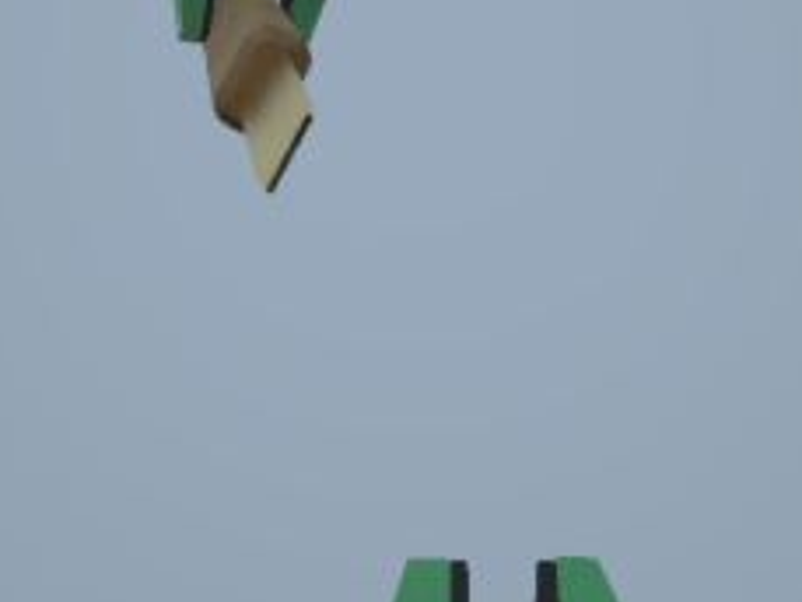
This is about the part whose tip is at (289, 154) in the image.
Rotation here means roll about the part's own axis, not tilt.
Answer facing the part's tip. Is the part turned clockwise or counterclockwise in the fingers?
Clockwise

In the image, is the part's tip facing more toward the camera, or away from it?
Toward

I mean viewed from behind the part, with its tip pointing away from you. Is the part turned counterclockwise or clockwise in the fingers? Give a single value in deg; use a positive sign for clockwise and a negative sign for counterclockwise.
-17.4
